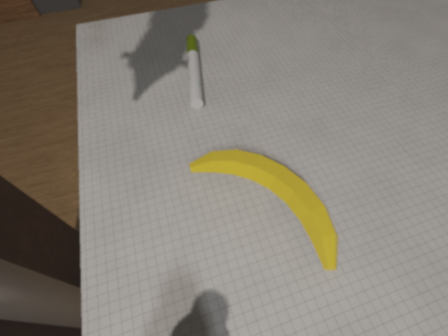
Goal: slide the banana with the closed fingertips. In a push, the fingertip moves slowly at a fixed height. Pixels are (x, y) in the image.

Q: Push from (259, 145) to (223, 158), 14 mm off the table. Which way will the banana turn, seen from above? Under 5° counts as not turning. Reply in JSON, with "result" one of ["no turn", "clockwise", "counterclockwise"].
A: {"result": "counterclockwise"}
